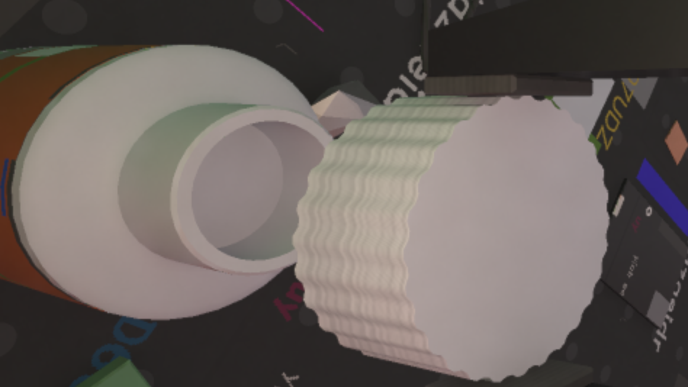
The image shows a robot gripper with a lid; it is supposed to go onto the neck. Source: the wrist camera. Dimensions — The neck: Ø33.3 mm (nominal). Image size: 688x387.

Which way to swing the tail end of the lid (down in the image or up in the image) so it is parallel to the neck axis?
Down
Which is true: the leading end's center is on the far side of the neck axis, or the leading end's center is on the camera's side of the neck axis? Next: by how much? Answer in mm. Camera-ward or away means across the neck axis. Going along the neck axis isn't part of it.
Camera's side, 7.7 mm
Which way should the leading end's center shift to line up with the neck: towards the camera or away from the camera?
Away
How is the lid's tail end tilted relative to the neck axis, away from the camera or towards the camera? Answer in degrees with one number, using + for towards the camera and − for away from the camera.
1
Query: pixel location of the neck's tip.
(269, 190)
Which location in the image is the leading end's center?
(420, 224)
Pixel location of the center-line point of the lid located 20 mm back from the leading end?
(518, 234)
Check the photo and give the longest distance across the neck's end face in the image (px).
175 px
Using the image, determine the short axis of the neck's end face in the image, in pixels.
155 px
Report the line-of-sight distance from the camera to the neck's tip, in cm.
16.9 cm
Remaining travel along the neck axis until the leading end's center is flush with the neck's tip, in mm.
52.0 mm
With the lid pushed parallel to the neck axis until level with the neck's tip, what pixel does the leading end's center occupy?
(225, 195)
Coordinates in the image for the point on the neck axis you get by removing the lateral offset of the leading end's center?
(461, 216)
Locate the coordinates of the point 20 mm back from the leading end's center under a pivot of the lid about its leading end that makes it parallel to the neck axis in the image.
(519, 238)
